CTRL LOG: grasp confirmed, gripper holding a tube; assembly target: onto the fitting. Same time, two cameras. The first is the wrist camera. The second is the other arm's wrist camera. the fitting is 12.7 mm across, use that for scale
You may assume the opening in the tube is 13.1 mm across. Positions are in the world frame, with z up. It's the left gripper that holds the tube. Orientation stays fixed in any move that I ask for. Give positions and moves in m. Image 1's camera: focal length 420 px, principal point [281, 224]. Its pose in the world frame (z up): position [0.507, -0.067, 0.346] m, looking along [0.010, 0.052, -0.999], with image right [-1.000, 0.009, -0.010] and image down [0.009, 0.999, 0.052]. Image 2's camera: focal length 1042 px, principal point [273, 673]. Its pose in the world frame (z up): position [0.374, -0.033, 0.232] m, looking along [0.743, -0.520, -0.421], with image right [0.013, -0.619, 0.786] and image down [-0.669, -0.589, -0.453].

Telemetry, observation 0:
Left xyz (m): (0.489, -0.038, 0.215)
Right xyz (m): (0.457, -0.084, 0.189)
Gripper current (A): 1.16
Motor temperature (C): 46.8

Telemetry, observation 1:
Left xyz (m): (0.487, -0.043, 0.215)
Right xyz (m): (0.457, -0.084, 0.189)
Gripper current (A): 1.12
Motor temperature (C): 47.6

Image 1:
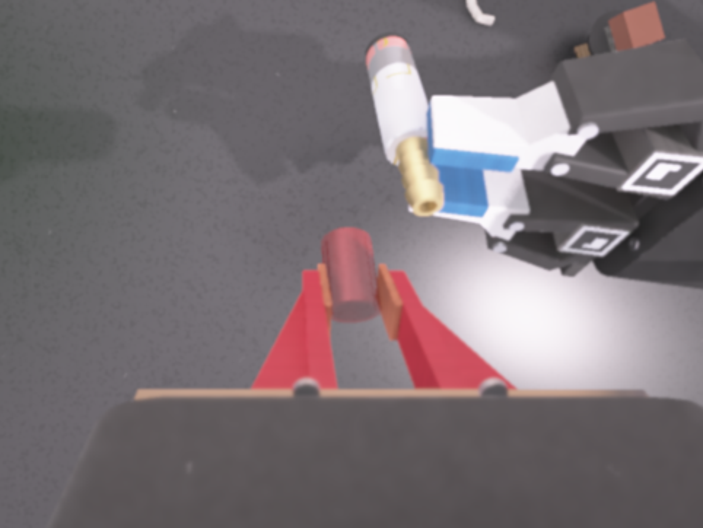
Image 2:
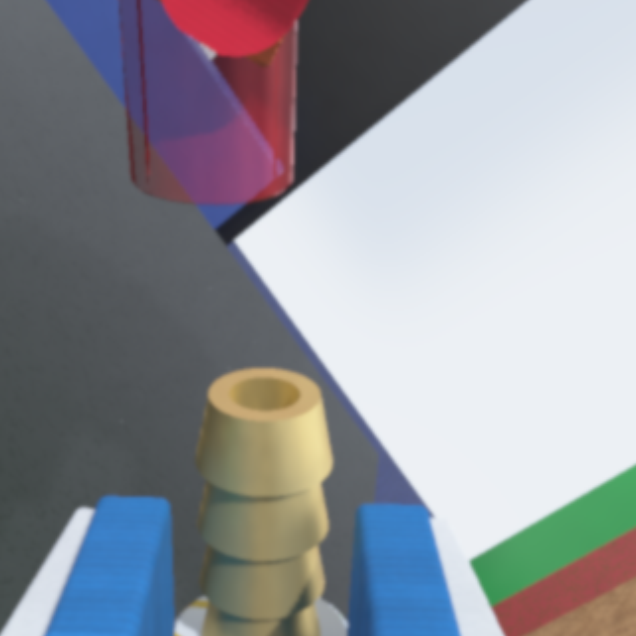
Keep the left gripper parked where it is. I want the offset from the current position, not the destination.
(0.000, 0.000, 0.000)
